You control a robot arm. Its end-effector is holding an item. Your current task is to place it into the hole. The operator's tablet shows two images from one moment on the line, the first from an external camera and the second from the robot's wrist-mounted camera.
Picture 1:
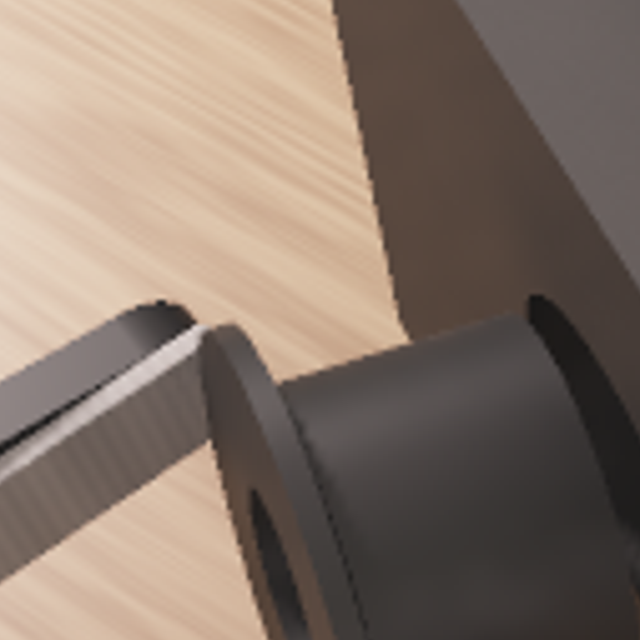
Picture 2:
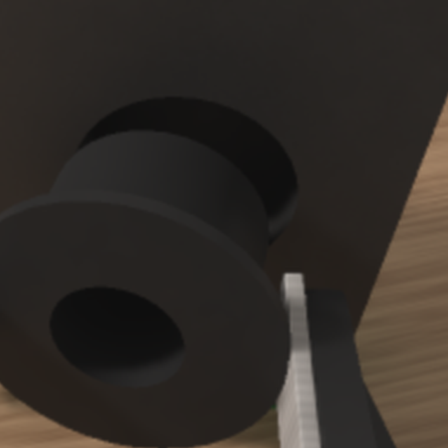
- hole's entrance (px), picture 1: [616, 479]
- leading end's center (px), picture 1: [567, 501]
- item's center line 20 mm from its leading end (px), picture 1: [303, 587]
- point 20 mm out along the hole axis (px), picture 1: [361, 598]
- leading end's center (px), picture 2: [157, 225]
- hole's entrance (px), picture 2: [182, 190]
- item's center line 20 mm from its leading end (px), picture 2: [119, 330]
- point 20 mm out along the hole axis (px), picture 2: [160, 304]
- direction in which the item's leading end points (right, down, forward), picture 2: [0.27, -0.66, 0.70]
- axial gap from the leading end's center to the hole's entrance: 3.1 mm
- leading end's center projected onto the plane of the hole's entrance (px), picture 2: [161, 209]
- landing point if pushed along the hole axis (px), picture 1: [605, 484]
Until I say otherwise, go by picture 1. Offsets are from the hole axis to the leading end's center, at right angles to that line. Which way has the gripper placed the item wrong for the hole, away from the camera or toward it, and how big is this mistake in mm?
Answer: Away from the camera, 4.8 mm.
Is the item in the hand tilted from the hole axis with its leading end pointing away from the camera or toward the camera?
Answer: away
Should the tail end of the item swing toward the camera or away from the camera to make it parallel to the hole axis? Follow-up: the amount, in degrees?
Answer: away, 2°
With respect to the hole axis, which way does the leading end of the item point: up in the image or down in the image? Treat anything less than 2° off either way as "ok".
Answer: down
